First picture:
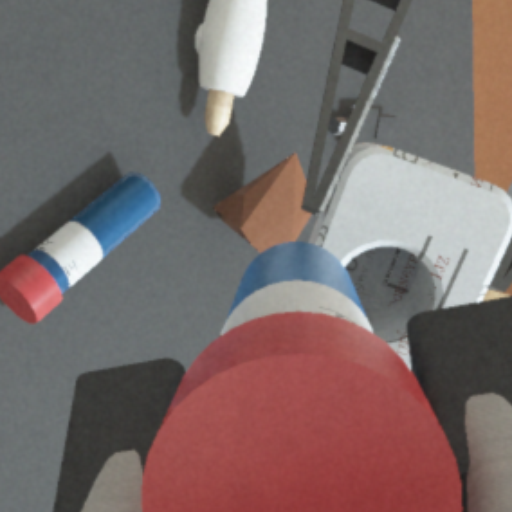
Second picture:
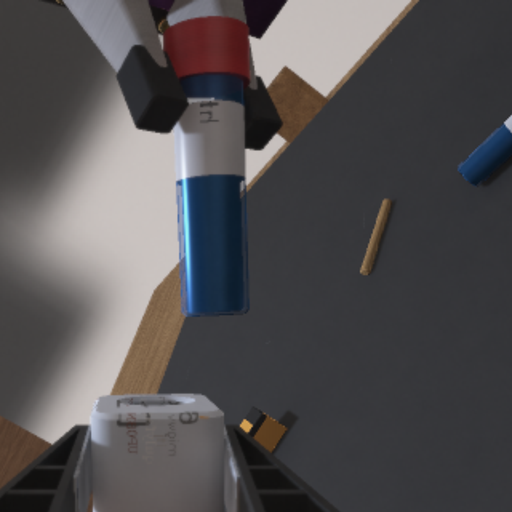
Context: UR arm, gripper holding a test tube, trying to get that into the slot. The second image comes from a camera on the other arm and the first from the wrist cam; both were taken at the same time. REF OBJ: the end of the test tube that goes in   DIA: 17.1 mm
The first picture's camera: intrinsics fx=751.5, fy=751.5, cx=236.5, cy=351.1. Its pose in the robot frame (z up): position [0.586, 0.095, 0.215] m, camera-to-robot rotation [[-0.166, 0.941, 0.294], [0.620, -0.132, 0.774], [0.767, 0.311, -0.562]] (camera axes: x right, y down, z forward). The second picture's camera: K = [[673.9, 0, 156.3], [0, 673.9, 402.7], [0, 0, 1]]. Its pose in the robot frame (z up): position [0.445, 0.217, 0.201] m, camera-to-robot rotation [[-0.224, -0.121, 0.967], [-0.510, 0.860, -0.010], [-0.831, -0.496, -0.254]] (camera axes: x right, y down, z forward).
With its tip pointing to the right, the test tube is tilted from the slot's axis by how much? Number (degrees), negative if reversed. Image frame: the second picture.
2.2
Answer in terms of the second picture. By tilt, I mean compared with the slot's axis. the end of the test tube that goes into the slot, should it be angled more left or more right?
left
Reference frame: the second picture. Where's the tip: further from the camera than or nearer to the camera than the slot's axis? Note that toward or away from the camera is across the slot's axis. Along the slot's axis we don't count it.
Further
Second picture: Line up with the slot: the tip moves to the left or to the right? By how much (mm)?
15 mm left
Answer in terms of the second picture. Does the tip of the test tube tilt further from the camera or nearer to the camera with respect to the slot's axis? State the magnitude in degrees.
1.5 degrees further
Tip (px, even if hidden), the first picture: (295, 297)
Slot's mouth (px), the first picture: (385, 297)
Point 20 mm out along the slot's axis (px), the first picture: (394, 324)
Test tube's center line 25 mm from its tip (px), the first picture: (296, 340)
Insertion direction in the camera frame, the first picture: [0.12, -0.28, 0.95]
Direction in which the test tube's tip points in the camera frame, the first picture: [0.07, -0.27, 0.96]
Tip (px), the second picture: (215, 314)
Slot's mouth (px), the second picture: (156, 400)
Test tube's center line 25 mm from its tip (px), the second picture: (212, 213)
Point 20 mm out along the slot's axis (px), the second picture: (155, 321)
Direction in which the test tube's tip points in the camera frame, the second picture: [0.05, 0.99, 0.15]
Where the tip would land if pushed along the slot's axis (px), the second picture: (215, 398)
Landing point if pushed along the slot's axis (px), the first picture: (300, 272)
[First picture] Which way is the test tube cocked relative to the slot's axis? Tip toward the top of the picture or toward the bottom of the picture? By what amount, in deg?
0.5 degrees down
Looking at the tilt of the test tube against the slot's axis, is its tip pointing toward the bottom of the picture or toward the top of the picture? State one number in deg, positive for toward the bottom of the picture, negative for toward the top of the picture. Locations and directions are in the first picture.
0.5
